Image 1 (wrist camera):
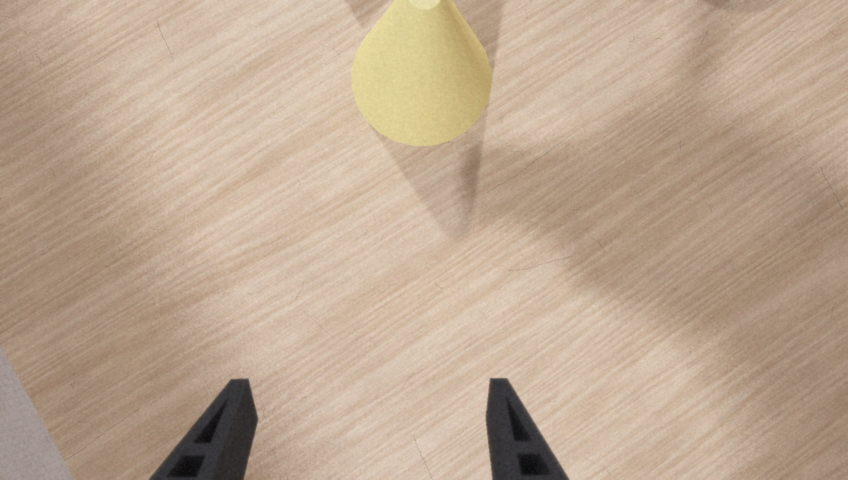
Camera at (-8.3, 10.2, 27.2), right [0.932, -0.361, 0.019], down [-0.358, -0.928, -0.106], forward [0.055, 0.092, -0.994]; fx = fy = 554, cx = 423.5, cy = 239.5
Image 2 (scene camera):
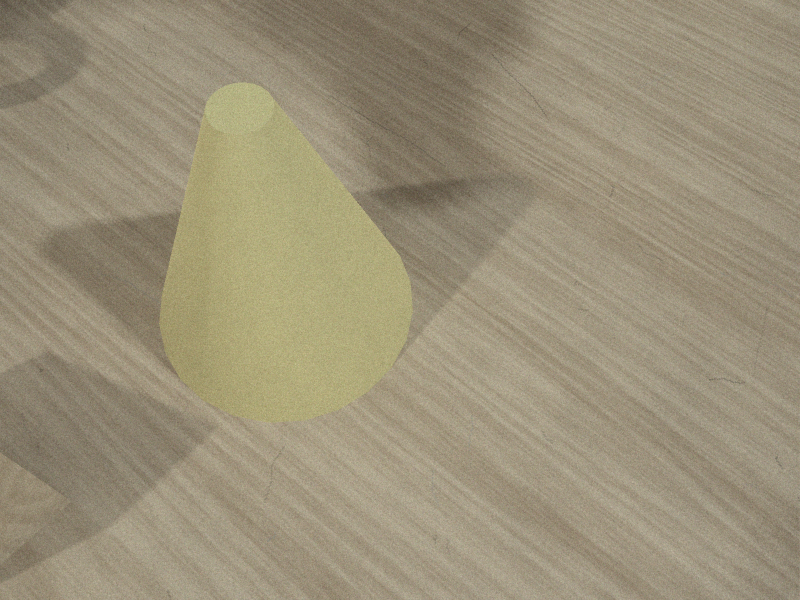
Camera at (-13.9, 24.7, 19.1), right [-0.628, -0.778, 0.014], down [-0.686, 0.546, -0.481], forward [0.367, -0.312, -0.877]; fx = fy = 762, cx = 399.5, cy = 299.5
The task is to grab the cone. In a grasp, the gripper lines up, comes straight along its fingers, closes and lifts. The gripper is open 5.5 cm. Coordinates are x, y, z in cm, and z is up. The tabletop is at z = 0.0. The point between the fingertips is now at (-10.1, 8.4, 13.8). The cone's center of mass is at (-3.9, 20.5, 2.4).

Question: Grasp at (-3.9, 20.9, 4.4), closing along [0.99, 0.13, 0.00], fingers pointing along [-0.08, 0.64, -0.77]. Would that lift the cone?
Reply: Yes.
